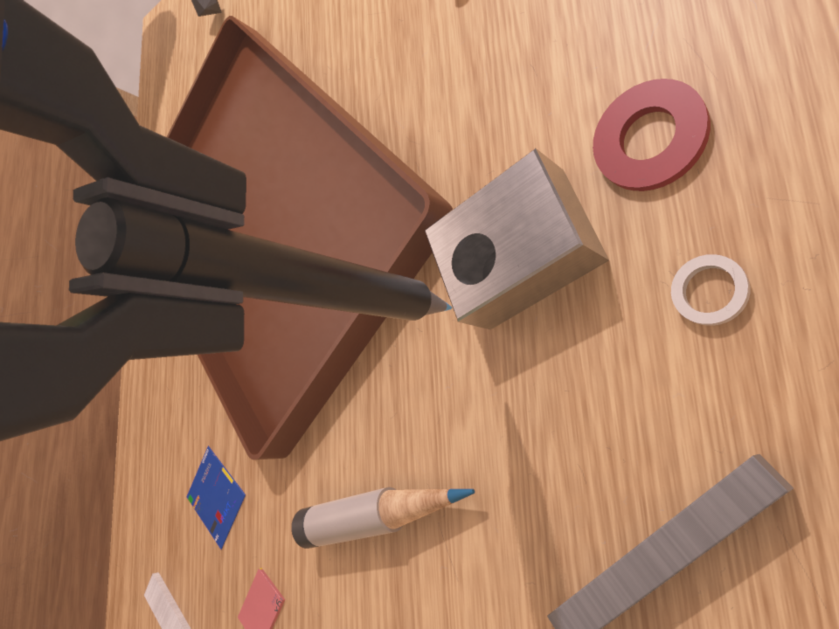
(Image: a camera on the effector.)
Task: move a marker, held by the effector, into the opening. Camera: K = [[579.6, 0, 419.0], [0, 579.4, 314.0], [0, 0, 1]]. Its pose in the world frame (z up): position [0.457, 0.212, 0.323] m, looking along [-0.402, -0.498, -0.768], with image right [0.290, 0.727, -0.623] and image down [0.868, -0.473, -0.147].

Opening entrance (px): [473, 259]
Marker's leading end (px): [450, 307]
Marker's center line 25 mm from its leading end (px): [417, 301]

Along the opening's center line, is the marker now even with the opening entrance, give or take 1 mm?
No
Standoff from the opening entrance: 9.2 mm
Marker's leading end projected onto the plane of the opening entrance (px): [464, 311]
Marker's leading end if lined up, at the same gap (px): [459, 253]

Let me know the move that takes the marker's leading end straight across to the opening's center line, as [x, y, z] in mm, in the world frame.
[-17.0, 11.5, 0.0]

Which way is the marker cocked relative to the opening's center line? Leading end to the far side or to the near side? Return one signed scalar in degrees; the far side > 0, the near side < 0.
10.4

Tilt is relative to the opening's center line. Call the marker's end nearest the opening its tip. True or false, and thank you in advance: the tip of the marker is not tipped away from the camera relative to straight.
False

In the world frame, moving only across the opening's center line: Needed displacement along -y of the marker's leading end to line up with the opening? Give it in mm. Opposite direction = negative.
-11.5

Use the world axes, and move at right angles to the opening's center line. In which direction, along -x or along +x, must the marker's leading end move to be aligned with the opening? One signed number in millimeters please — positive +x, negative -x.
-17.0

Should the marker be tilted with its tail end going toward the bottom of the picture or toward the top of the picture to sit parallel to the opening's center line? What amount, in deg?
Up, 0.8°

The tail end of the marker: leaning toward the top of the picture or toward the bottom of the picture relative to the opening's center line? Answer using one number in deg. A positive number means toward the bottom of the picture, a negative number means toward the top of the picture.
0.8
